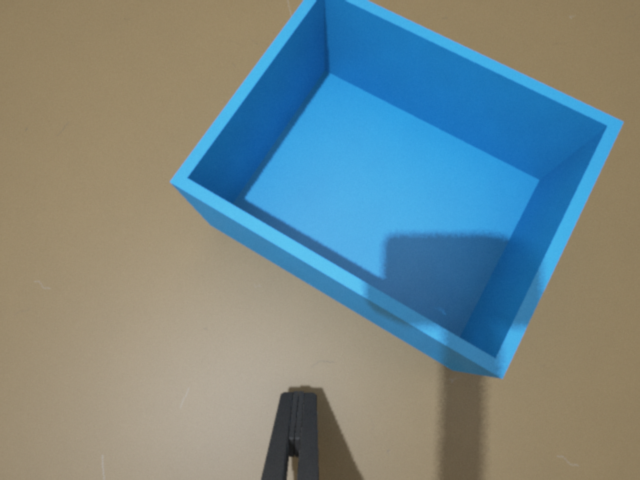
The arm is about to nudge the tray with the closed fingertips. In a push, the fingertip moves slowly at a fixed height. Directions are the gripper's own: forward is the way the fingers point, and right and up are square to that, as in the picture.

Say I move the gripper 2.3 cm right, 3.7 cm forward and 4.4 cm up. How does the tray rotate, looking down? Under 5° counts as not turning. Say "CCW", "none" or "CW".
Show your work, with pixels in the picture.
The push goes from (299, 399) to (361, 251).
In the picture, it goes mostly up.
The center of mass is at (386, 186). Projected to the push's height, it's at (382, 198).
The push's line passes through the center of mass.
Pushing up, through the center of mass, slides it with almost no turn.
Answer: none
